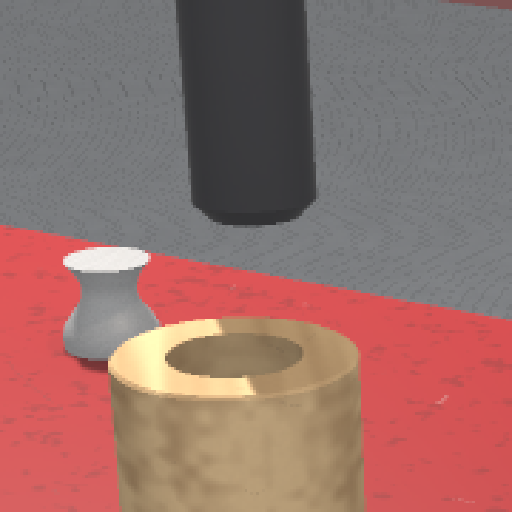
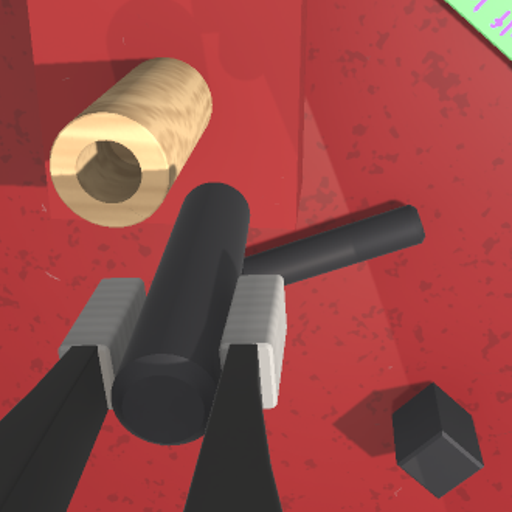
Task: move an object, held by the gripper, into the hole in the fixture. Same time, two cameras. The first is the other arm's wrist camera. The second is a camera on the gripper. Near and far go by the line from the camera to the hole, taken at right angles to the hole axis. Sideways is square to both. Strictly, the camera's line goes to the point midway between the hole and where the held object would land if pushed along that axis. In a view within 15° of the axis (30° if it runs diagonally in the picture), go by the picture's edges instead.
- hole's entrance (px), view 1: [234, 355]
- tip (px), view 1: [255, 215]
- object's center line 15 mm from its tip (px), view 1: [246, 89]
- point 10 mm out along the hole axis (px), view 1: [229, 268]
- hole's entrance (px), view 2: [108, 172]
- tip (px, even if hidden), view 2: [216, 211]
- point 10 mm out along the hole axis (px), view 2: [95, 187]
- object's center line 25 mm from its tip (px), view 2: [203, 261]
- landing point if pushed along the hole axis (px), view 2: [222, 196]
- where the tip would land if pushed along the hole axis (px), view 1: [259, 283]

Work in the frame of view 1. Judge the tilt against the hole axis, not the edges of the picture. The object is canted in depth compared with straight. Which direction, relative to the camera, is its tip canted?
Toward the camera

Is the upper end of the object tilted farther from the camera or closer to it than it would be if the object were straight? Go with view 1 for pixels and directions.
farther

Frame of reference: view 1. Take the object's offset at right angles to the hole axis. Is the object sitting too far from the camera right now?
Yes

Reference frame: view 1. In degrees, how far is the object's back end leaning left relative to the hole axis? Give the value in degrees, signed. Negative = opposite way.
1
